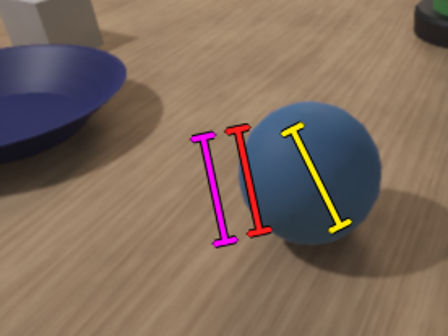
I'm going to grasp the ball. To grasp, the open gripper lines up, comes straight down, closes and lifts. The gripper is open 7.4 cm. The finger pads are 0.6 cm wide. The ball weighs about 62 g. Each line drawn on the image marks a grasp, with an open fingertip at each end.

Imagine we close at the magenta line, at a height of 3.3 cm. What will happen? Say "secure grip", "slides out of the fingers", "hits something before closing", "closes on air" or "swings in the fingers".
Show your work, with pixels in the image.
Open fingertips: (203, 137) and (225, 241)
Way in: clear.
Between the pads: nothing. They close 0.7 cm to the side of it.
Answer: closes on air
